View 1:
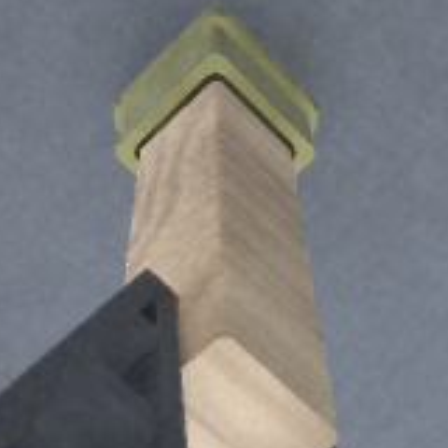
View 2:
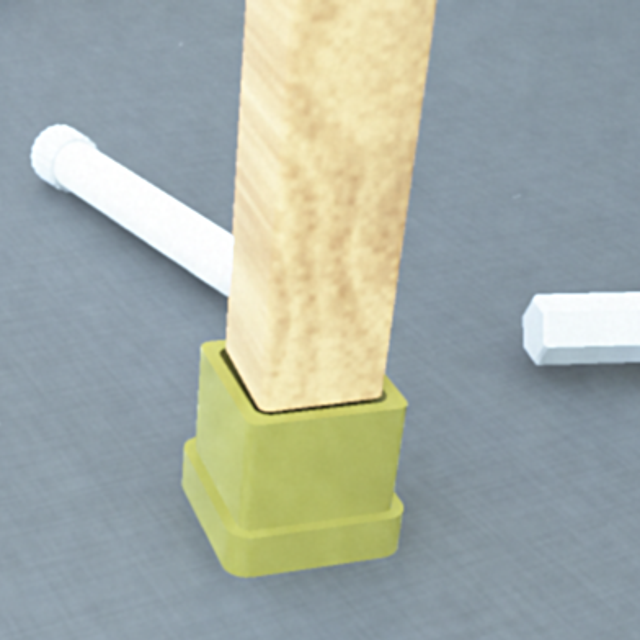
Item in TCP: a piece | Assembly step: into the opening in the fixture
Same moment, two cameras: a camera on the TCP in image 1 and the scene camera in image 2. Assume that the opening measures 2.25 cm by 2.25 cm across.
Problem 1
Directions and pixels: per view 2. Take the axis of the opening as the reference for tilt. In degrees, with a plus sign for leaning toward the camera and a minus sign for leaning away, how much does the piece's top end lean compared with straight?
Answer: +3°
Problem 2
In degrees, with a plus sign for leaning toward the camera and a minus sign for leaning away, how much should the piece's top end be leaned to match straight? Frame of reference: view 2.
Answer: -3°
